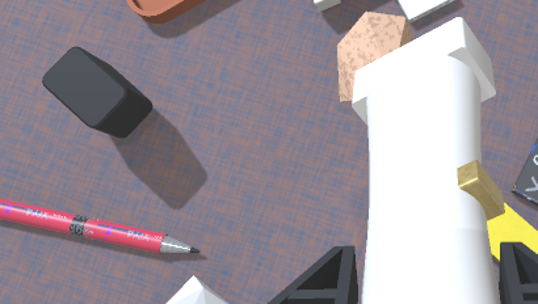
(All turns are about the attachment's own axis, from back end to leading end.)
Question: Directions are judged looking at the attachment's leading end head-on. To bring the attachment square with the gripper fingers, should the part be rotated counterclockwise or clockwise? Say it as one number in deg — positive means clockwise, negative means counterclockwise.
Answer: -30
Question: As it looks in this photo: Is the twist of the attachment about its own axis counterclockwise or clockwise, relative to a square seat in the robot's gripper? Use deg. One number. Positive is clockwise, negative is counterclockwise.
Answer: -30
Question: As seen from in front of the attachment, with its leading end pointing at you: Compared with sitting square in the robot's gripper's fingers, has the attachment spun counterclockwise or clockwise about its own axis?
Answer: Clockwise
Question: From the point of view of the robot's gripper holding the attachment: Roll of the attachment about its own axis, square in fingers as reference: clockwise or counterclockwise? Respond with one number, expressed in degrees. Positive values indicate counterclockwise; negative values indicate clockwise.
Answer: 30
